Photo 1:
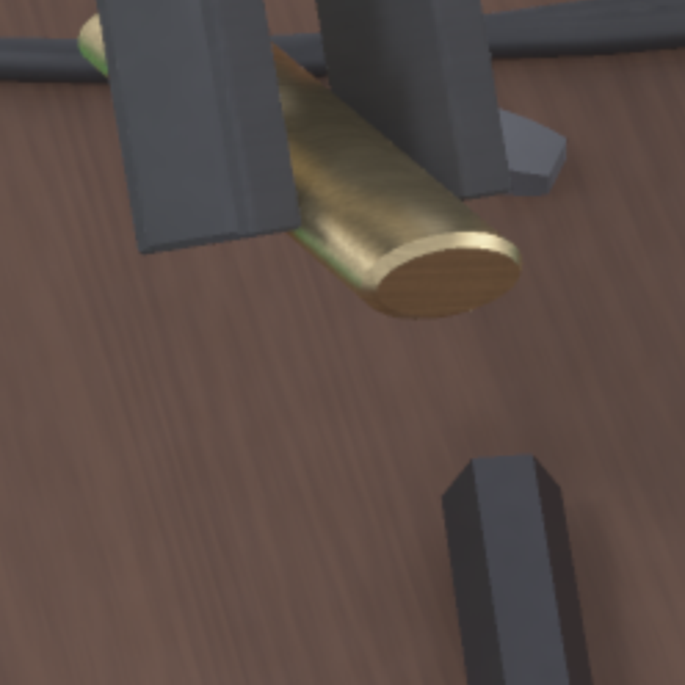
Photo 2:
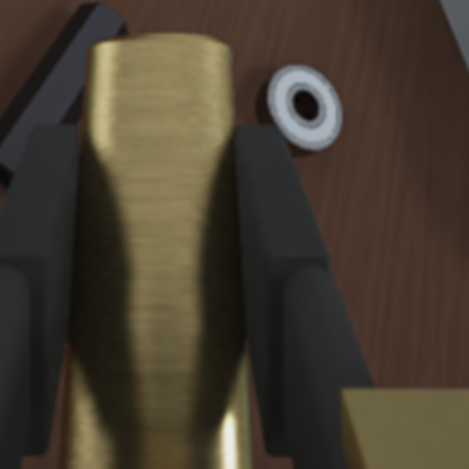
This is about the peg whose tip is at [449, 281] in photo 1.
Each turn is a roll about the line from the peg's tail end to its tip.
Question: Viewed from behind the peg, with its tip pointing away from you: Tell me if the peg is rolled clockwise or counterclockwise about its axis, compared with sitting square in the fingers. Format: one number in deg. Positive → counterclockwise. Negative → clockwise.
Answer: 6
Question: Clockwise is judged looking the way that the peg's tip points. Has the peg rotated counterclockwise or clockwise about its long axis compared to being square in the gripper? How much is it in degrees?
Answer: 6° counterclockwise
